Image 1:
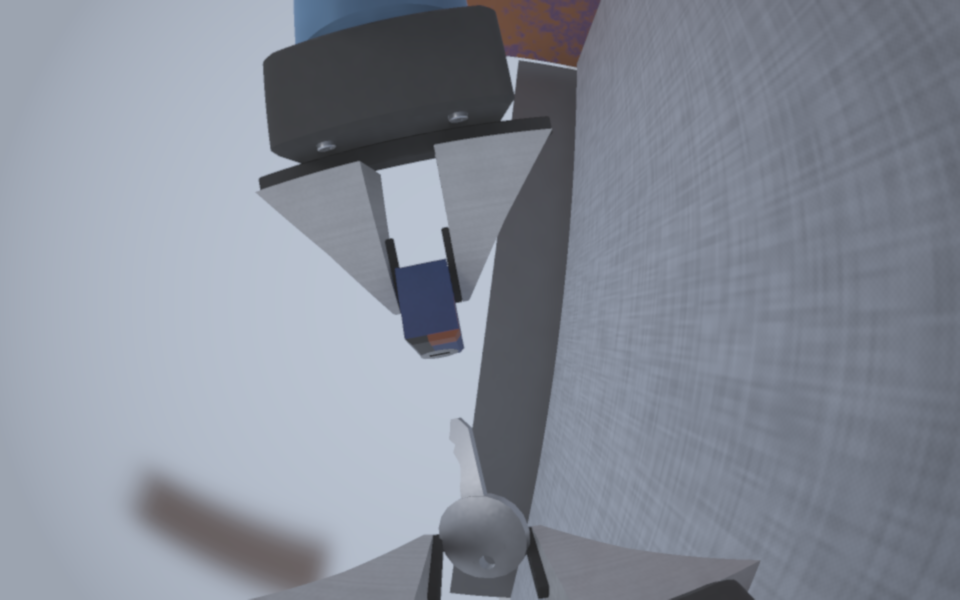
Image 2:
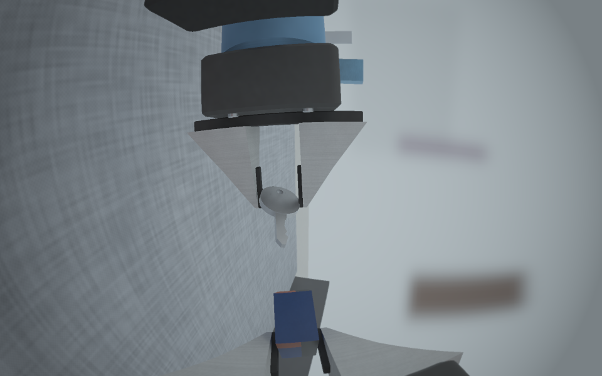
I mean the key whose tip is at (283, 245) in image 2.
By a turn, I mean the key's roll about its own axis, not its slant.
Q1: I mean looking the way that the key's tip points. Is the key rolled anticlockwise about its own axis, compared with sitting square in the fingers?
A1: yes
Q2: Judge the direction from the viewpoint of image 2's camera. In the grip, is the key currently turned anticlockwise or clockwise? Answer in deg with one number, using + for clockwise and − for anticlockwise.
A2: 22
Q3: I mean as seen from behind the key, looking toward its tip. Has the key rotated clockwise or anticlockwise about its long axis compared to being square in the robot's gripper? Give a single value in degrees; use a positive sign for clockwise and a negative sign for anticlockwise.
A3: -22
